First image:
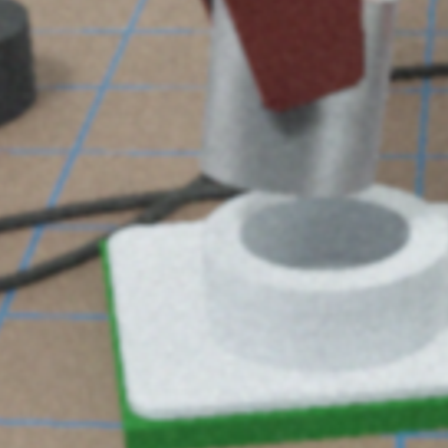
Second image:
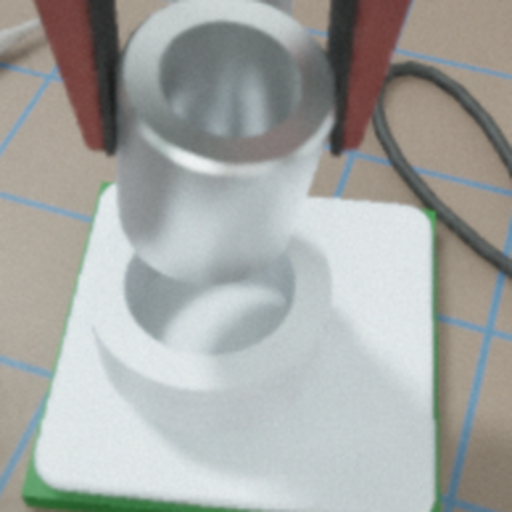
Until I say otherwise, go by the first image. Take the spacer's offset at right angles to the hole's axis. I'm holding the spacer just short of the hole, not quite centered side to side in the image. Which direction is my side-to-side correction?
Rightward.

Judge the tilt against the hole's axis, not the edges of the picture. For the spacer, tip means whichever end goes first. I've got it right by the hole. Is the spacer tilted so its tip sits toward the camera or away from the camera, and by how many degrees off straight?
Tip toward the camera, 9°

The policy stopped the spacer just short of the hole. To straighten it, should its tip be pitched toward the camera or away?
Its tip should be pitched away from the camera.

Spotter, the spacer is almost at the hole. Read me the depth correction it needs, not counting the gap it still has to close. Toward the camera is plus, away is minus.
-1.8 mm

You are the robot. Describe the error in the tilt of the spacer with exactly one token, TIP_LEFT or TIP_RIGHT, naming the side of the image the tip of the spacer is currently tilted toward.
TIP_LEFT
